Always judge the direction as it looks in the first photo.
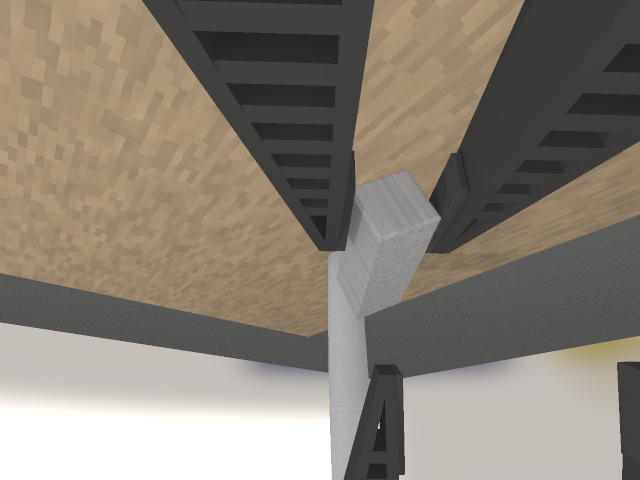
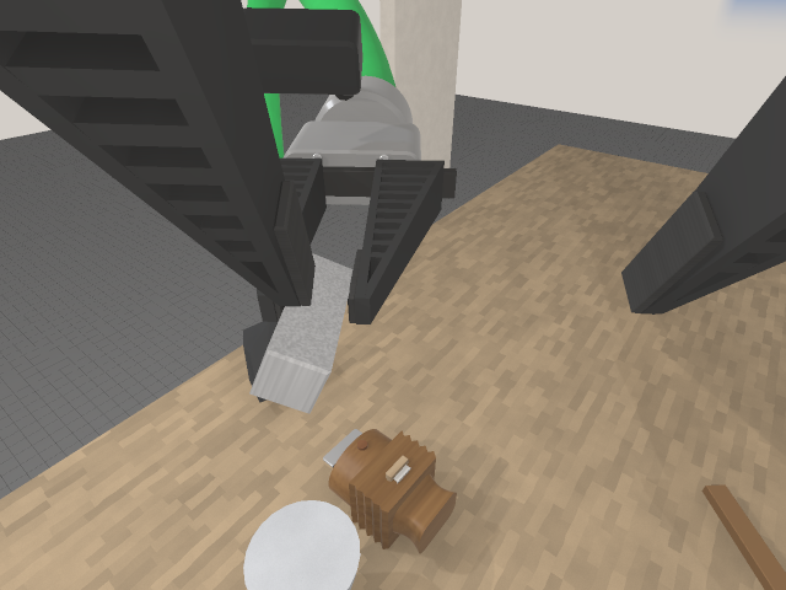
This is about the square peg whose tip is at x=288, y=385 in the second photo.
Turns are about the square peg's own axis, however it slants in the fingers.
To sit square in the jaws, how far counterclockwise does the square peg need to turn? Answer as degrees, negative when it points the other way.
-24
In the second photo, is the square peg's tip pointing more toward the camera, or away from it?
Toward
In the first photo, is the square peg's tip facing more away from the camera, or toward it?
Away
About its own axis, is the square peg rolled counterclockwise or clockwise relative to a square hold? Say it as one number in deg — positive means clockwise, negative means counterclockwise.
-24
